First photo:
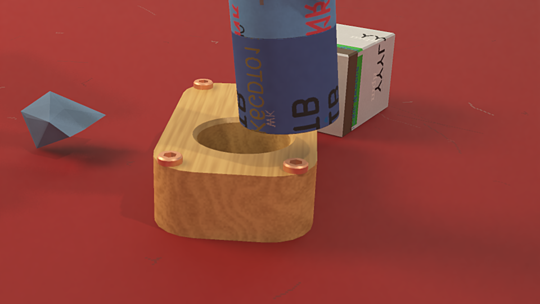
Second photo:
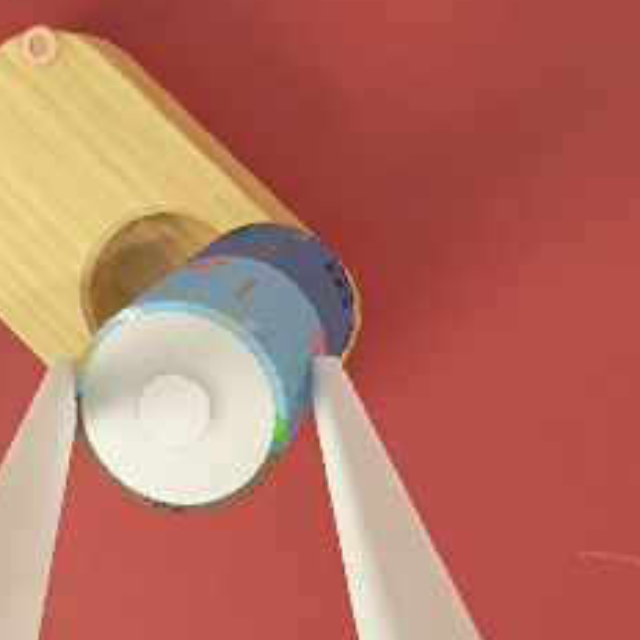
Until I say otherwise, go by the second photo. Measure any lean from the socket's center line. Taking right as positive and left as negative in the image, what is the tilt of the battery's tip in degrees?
4°

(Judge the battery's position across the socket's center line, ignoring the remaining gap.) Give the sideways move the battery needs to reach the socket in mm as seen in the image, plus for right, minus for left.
-18.1 mm

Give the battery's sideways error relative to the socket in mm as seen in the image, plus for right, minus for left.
+18.1 mm

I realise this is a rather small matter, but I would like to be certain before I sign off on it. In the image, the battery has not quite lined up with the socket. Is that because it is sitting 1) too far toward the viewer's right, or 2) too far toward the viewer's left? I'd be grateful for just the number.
1

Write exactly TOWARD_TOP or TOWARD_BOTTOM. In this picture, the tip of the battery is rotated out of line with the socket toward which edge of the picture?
TOWARD_TOP

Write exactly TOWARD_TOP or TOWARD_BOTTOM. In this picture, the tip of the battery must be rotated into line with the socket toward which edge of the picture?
TOWARD_BOTTOM

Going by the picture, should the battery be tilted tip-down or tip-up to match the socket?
tip-down
